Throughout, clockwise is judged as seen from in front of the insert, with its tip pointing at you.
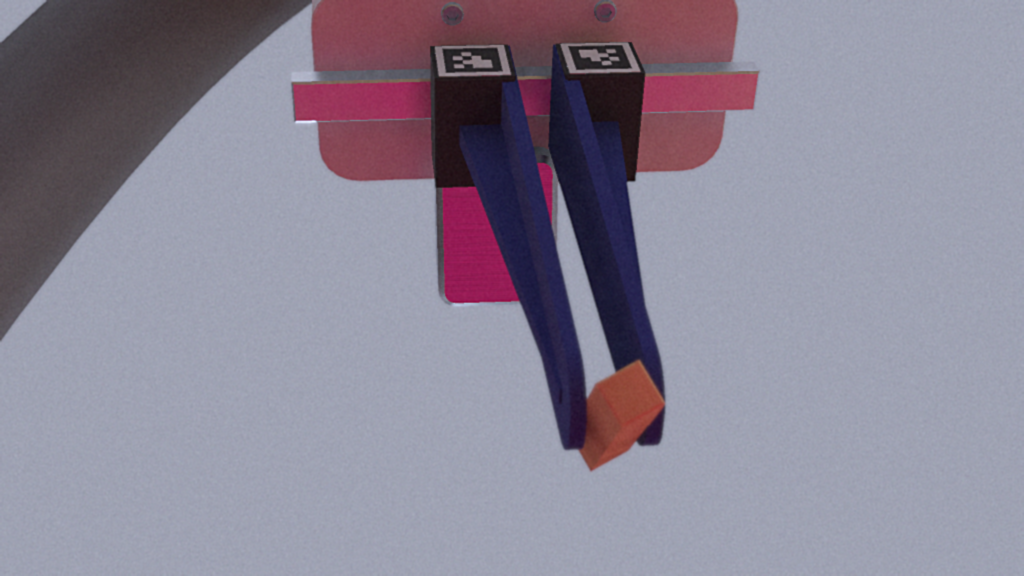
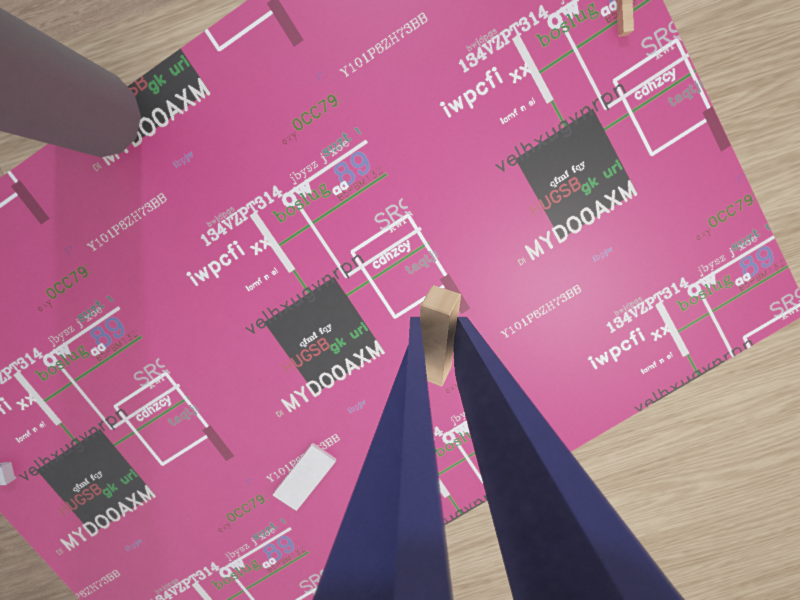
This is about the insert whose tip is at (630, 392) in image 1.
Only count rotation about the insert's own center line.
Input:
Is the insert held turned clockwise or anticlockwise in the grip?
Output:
anticlockwise
